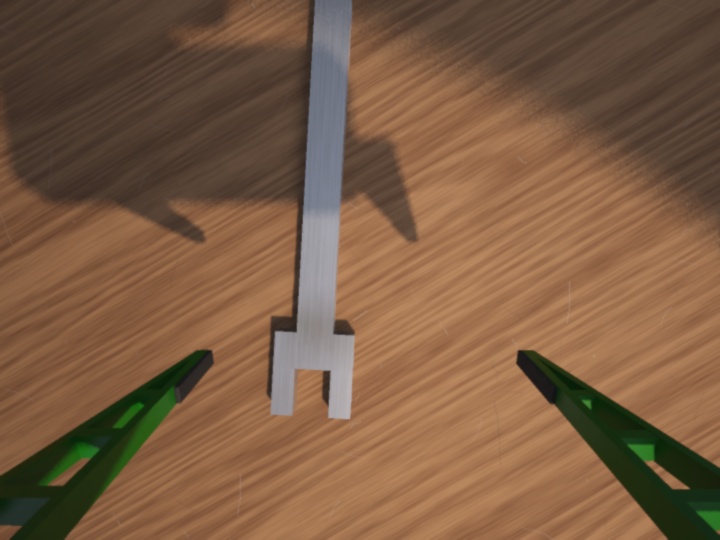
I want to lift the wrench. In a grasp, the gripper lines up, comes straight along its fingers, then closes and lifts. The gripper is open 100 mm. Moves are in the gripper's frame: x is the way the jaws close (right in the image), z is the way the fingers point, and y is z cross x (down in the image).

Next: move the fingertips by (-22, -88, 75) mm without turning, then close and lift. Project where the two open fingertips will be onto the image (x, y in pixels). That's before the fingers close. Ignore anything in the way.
(215, 113) and (422, 112)

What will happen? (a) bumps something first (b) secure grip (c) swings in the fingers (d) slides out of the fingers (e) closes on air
e

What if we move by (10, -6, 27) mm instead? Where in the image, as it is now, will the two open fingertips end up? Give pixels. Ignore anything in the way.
(265, 308) and (513, 308)

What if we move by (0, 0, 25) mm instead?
(240, 325) and (488, 325)
